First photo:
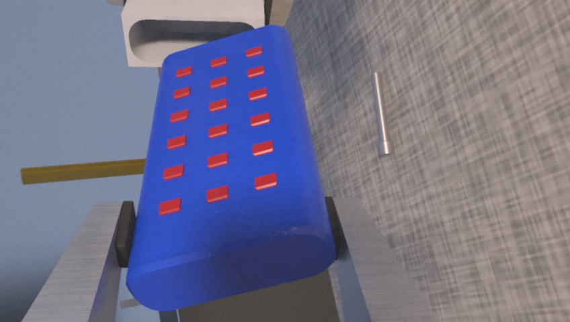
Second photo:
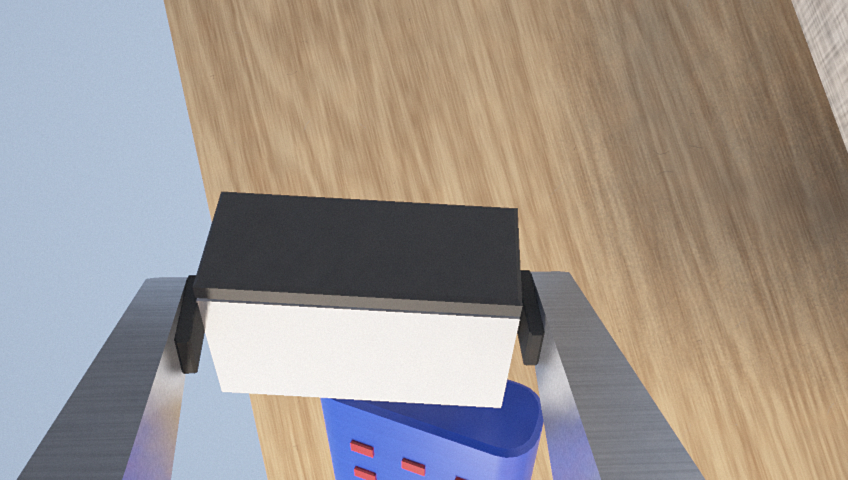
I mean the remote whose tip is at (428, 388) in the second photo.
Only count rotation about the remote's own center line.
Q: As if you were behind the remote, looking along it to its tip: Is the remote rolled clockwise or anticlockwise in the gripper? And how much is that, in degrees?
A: 18 deg anticlockwise
